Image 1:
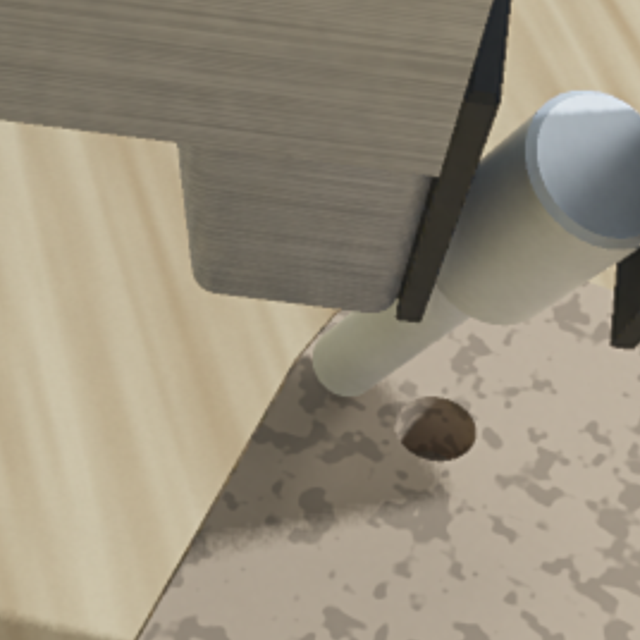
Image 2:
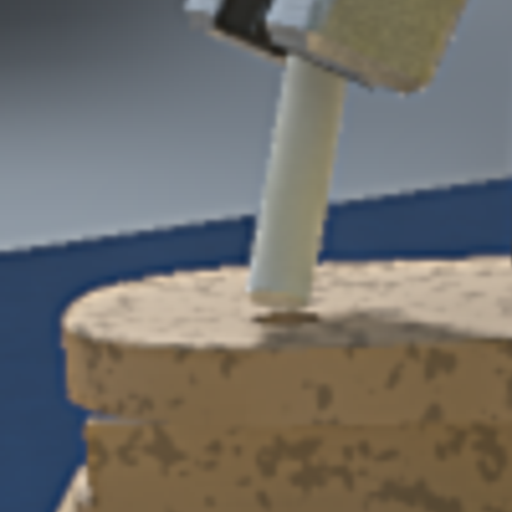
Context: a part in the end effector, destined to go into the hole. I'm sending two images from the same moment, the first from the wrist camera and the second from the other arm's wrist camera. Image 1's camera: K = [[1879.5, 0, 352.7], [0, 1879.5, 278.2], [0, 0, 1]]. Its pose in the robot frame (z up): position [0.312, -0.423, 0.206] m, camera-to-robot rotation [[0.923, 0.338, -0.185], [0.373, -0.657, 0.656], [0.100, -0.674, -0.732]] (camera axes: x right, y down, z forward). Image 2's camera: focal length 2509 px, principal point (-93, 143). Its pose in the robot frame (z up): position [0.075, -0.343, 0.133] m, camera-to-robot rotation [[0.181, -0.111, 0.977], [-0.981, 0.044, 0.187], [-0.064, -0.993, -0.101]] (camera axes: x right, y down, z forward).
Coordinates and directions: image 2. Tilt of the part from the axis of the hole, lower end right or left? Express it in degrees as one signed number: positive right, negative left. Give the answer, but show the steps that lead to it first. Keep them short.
Lower end at (277, 303)
20 mm back along its center line: (315, 83)
If it were straight, that would be at (265, 68)
The difference has a component of 49.9 px right
At about 11.84 px/mm, that's 49.9 / 11.84 = 4.2 mm
Its tail end leans asin(4.2 / 20) = 12° that way, so its lower end points left
Final answer: -12

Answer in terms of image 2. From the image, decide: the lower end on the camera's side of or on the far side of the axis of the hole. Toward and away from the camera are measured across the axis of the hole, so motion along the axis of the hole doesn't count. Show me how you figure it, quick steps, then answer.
Image 2: lower end at (277, 303), hole at (287, 318)
Image 1: lower end at (343, 364), hole at (435, 428)
Let g be the gap along the axis, d the offset away from image 2's camera, and s the offset to the right in image 2
s ≈ -0.8 mm
In image 2 it looks 1.3 mm out along the axis: 0.98 g + 0.18 d = 1.3
In image 1 it looks -7.9 mm across the axis (right is positive): 0.99 d - 0.14 s = -7.9
Solving: g = 2.8 mm, d = -8.1 mm
Final answer: camera's side

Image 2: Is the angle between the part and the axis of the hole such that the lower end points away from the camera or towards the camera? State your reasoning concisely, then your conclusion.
If it were straight, the part would be seen about 80° from end-on
It's seen about 104° from end-on
Its tail end leans 104 - 80 = 24° away from the camera, so its lower end points towards the camera
Final answer: towards

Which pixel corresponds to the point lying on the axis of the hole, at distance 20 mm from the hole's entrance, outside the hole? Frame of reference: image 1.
(474, 249)

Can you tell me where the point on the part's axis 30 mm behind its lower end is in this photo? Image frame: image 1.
(530, 222)

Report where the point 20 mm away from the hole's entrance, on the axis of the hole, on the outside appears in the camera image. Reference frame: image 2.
(276, 92)

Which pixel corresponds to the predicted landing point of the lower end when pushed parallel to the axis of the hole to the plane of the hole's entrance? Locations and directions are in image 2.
(278, 335)

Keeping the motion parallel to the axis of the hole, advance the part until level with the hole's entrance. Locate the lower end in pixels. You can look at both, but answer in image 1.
(340, 387)
